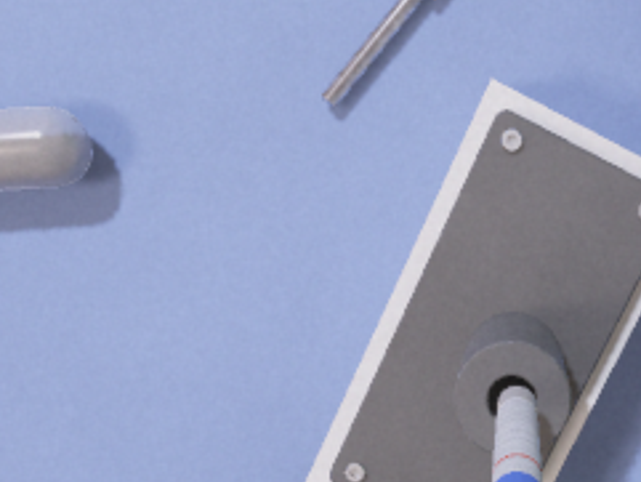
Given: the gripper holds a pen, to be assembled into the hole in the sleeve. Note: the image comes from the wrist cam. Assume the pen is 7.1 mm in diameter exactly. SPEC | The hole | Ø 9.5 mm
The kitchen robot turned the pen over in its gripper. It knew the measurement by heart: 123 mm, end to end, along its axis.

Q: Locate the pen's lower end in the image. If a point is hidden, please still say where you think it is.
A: (517, 404)
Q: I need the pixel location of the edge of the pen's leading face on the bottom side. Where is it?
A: (517, 417)
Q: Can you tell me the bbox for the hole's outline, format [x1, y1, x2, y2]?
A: [487, 375, 537, 425]
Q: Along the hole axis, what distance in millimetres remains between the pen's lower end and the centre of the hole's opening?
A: Unclear when looking along the axis: roughly 0 to 14 mm. A side view would help.
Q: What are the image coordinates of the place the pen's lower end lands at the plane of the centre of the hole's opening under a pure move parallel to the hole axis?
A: (517, 396)
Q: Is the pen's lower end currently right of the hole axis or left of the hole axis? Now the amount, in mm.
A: right, 0.9 mm
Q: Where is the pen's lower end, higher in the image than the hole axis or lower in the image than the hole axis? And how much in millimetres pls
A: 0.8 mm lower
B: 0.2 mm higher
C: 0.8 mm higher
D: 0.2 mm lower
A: C
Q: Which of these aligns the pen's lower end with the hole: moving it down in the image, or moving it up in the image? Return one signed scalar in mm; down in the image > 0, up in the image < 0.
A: 0.8
